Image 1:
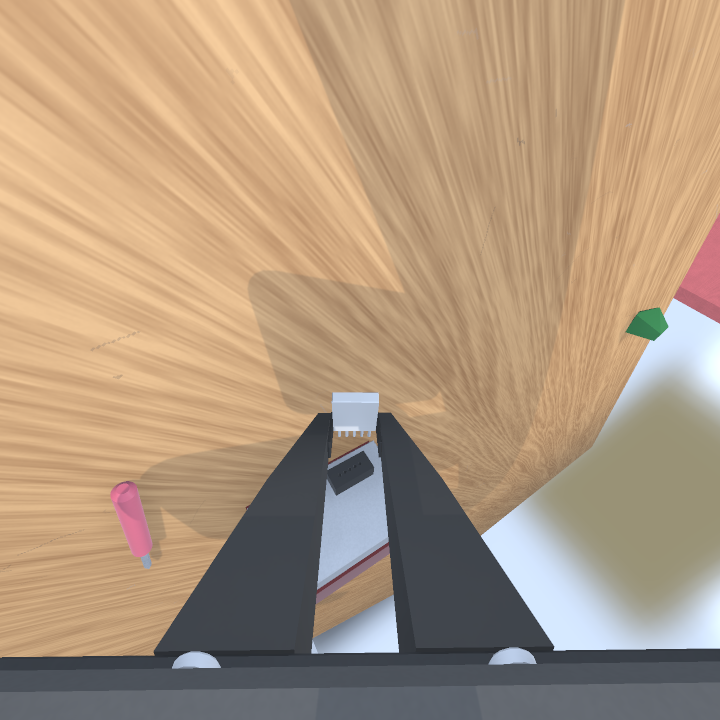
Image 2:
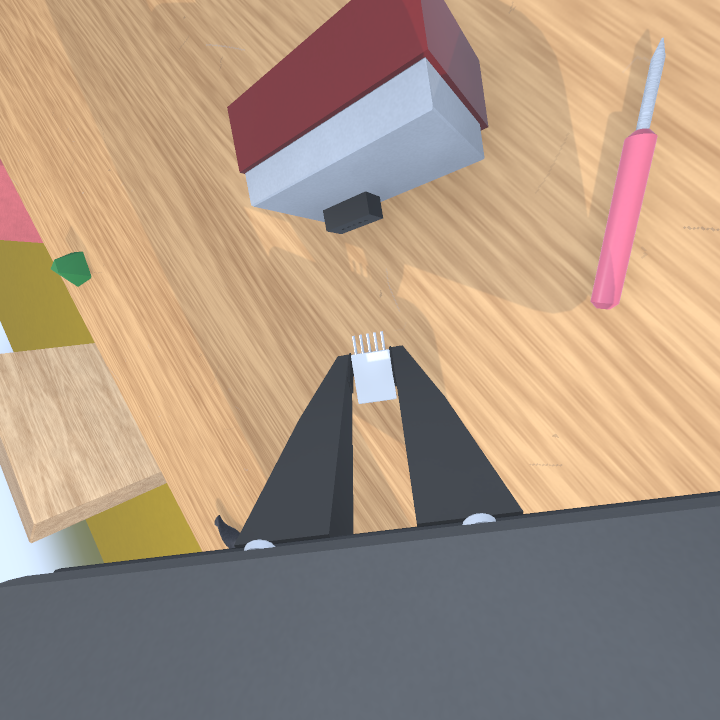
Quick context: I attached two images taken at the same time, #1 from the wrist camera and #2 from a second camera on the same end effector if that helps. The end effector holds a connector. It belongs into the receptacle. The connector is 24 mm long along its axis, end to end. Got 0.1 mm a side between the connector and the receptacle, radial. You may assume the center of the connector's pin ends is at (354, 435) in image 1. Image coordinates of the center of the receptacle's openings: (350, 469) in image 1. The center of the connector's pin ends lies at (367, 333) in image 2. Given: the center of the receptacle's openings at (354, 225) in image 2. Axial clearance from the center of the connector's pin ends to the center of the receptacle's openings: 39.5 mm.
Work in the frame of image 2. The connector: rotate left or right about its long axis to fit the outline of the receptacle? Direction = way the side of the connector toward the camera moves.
Left

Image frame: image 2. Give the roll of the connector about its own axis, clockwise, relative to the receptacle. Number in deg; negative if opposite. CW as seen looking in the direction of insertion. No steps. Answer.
30

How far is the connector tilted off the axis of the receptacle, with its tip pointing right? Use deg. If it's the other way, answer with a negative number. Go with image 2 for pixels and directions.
1

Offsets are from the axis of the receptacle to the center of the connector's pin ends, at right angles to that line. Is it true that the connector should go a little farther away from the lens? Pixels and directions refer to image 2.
Yes

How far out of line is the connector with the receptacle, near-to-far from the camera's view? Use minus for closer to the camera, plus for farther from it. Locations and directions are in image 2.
-5.1 mm
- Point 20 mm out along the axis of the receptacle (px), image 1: (349, 447)
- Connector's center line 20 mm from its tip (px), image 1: (355, 404)
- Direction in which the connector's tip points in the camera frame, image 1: [-0.02, 0.64, 0.77]
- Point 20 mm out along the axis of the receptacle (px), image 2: (363, 280)
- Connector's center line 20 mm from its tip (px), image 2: (375, 388)
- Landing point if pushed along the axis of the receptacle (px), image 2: (348, 221)
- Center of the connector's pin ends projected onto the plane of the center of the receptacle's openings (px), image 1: (353, 480)
